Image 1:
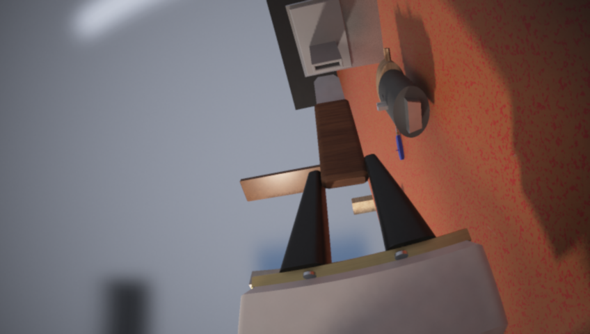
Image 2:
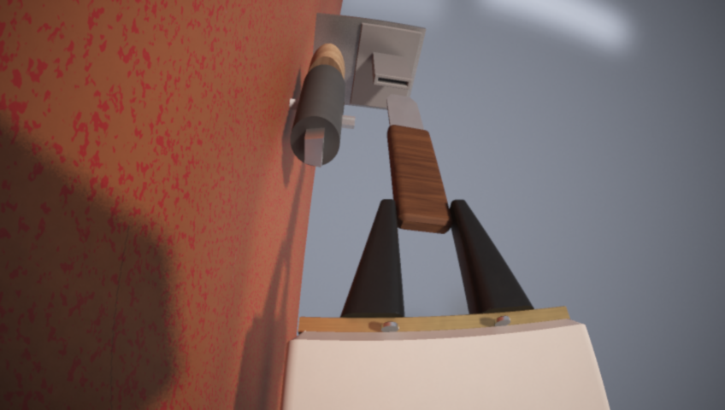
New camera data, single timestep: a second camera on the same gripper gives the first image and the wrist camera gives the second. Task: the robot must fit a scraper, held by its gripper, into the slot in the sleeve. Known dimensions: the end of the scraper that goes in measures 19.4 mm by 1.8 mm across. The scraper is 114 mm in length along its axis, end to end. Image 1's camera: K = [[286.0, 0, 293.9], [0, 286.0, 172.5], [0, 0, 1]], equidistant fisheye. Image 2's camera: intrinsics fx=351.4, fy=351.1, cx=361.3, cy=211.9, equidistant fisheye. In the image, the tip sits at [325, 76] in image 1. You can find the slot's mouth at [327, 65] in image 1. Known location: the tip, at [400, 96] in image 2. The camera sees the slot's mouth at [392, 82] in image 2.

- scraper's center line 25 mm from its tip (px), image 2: [404, 114]
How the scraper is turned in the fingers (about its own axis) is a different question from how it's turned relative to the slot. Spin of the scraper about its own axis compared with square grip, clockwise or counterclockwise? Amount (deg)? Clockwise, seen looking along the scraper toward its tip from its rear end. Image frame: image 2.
10 deg clockwise
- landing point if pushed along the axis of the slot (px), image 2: [397, 83]
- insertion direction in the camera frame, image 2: [0.00, -0.71, 0.70]
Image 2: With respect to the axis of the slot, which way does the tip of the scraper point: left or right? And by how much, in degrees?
0 deg
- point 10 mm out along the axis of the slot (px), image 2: [393, 88]
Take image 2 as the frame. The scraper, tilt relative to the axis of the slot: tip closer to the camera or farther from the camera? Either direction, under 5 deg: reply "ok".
ok
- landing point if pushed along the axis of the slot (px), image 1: [323, 66]
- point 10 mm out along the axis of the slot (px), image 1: [328, 70]
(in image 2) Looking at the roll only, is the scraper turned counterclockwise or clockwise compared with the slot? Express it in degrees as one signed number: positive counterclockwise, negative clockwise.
-2
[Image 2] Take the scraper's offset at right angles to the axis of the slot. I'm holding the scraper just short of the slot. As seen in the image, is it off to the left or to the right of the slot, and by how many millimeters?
To the right, 3.2 mm
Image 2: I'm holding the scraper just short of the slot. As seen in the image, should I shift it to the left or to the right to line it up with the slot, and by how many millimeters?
To the left, 3.2 mm
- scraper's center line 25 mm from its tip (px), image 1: [328, 91]
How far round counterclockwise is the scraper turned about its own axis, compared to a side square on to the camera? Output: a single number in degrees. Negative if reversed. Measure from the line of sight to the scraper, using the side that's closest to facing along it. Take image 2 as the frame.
-24
